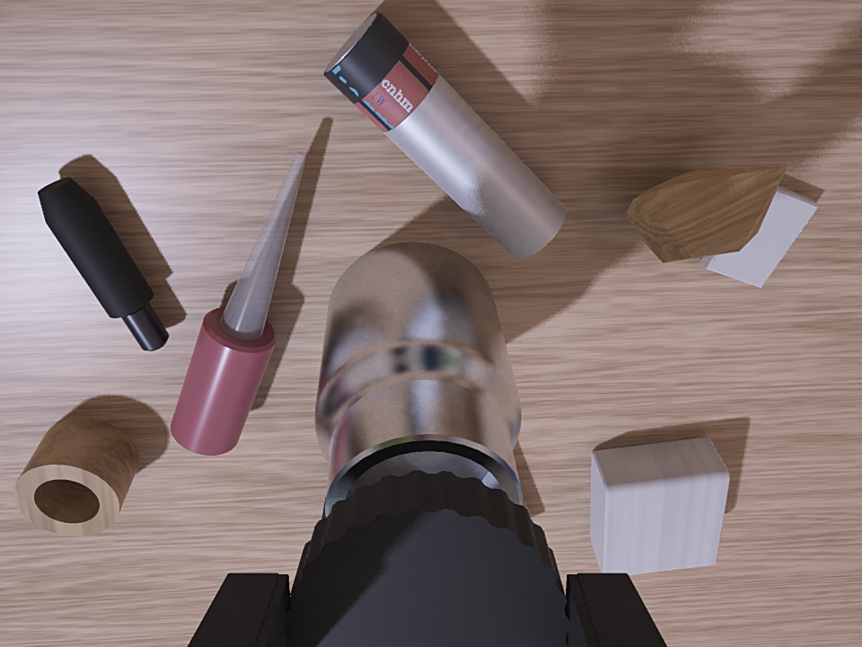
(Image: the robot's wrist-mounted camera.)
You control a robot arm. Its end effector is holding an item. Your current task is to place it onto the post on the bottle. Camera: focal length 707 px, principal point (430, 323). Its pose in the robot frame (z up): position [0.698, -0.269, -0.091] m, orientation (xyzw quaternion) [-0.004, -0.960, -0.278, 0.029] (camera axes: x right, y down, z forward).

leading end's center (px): (427, 587)
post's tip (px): (424, 512)
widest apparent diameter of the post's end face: 190 px
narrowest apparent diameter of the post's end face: 133 px
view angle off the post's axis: 47 degrees
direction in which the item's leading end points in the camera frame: [0.00, -0.28, 0.96]
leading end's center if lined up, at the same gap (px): (429, 586)
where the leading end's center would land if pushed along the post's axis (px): (423, 512)

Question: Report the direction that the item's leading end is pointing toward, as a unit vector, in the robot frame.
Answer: [-0.06, 0.27, -0.96]

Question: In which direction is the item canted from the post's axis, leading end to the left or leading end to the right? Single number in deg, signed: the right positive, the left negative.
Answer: 3

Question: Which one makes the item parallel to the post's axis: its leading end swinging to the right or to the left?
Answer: left

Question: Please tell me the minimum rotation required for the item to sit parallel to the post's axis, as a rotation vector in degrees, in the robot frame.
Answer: [-16, -3, 0]

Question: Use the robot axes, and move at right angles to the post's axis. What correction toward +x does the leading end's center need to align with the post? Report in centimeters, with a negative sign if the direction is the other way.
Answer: -0.03

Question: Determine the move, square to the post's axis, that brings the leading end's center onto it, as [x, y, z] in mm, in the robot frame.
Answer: [-0.3, -0.1, 0.0]

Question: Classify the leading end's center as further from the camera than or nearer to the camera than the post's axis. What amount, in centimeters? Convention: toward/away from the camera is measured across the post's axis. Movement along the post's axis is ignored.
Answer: further, 0.01 cm

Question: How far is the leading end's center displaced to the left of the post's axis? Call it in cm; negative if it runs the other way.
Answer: 0.03

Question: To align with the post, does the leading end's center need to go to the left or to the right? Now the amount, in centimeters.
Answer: right, 0.03 cm

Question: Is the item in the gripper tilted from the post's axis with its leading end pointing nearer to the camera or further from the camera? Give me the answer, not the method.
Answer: further

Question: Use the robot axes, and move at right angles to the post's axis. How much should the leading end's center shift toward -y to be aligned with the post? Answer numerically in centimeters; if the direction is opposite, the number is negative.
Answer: 0.01
